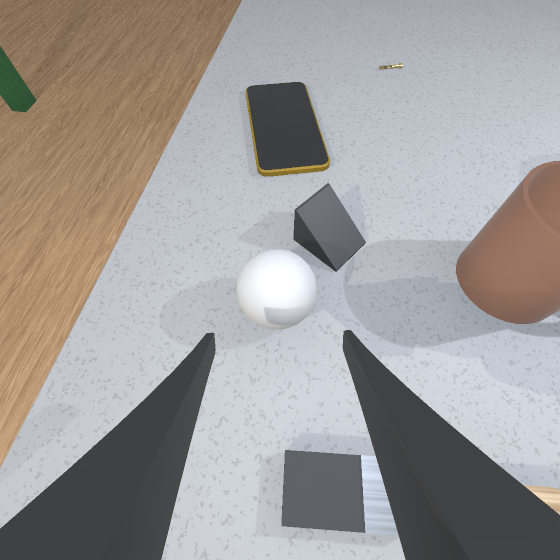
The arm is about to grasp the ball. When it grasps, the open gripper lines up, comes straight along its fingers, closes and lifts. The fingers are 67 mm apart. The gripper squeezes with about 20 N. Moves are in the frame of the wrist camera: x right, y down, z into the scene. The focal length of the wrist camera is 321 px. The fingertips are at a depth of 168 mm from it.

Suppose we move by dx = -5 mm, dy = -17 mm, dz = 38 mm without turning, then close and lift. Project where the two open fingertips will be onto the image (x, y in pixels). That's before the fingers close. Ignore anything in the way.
(220, 303) and (324, 301)

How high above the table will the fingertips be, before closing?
44 mm

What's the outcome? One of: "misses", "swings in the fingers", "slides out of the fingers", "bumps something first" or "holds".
slides out of the fingers

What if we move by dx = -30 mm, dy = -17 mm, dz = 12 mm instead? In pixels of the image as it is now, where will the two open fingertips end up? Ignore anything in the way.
(166, 307) and (285, 305)

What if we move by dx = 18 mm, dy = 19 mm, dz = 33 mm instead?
(254, 361) and (361, 359)
